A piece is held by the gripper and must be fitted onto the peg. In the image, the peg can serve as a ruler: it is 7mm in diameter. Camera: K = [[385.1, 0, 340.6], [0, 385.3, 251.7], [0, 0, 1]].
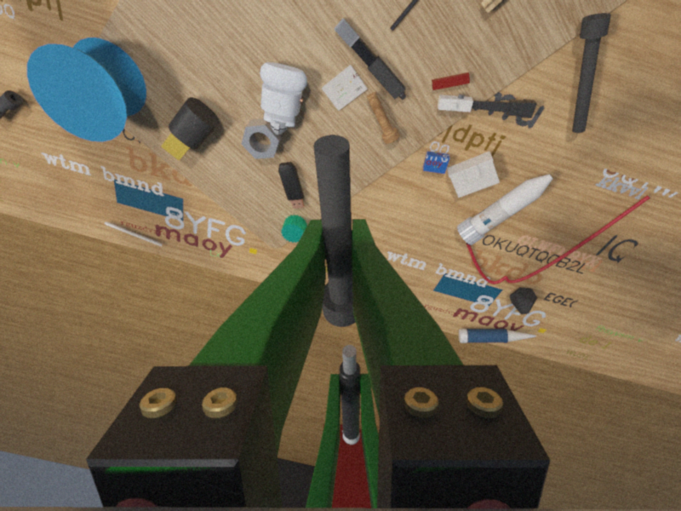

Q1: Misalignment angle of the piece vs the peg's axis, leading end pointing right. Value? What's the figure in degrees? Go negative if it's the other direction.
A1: +1
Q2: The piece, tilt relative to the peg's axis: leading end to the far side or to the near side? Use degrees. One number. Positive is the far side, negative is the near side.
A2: +5
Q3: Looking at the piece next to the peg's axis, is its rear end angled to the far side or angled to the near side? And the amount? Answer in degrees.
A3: Near side, 5°
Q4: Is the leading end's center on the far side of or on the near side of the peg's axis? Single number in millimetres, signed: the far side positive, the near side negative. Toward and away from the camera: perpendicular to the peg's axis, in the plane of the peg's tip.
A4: +1.3
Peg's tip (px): (349, 350)
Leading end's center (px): (342, 309)
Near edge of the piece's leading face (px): (343, 327)
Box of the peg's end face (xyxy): [342, 344, 356, 357]
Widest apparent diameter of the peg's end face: 14 px
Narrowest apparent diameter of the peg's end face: 12 px
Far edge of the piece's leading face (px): (342, 293)
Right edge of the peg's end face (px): (356, 350)
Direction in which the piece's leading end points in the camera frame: [0.04, 0.64, 0.77]
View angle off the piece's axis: 31°
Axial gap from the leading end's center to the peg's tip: 33.6 mm
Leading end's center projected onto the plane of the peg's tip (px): (344, 348)
